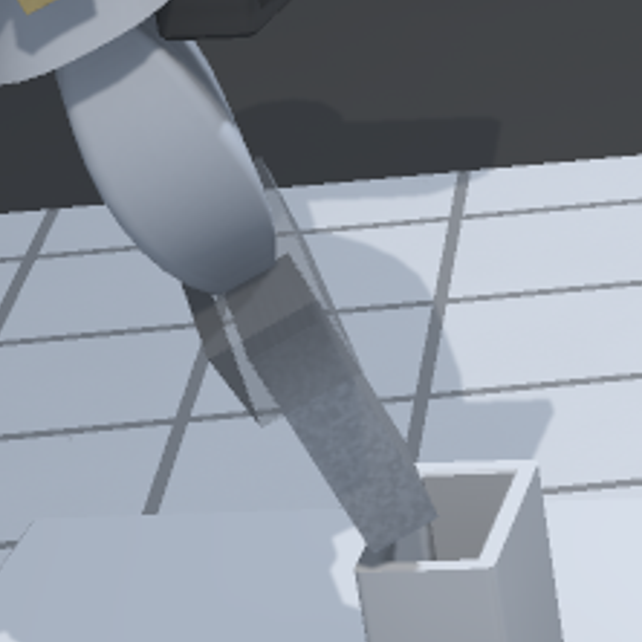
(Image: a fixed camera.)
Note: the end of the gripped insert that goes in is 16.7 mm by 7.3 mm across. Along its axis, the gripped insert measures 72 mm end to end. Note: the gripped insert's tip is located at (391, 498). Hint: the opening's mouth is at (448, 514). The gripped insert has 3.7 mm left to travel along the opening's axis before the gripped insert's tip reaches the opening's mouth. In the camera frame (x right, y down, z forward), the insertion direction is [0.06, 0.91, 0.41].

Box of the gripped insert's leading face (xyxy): [345, 446, 438, 553]
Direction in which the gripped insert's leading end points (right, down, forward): [0.35, 0.77, 0.53]
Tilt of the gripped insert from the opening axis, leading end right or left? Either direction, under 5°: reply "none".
Right
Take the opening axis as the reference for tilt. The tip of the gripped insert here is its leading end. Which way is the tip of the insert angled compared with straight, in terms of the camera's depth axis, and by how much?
Away from the camera, 5°
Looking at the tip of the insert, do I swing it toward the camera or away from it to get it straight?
Toward
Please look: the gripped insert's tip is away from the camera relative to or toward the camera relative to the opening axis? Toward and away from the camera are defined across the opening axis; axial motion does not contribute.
Toward
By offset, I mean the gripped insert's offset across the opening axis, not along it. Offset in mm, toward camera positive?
1.8 mm
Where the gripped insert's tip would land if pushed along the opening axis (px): (396, 531)
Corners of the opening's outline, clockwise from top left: (423, 472), (514, 469), (475, 557), (379, 561)
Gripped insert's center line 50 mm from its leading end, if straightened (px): (313, 25)
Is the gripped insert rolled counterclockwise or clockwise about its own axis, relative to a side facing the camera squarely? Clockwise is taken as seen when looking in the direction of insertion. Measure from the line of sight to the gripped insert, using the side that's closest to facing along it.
Clockwise
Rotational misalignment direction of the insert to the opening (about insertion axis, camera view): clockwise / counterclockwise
counterclockwise
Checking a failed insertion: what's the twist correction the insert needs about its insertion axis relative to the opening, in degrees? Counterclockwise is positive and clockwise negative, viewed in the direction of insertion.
-23°
